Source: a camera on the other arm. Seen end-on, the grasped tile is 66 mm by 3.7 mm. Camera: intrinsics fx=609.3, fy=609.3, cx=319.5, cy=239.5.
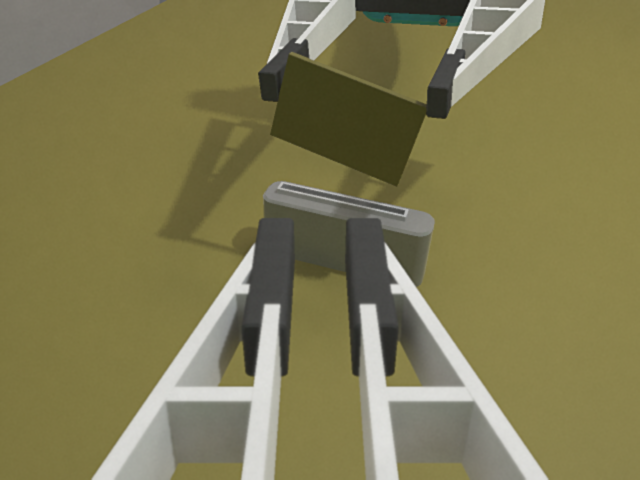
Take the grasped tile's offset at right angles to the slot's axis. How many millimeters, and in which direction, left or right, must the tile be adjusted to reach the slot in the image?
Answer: 5.3 mm, right
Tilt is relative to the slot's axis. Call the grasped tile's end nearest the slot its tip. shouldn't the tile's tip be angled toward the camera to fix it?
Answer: no
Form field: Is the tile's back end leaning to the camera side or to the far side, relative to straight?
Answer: The back end leans 2° to the far side.
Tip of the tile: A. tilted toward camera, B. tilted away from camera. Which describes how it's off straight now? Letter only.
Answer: A
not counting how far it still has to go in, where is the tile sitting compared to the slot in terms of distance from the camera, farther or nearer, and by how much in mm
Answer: nearer, 9.3 mm
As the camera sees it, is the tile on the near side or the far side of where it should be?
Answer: the near side
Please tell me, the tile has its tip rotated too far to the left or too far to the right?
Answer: Too far to the left.
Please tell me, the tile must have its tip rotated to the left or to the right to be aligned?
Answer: To the right.
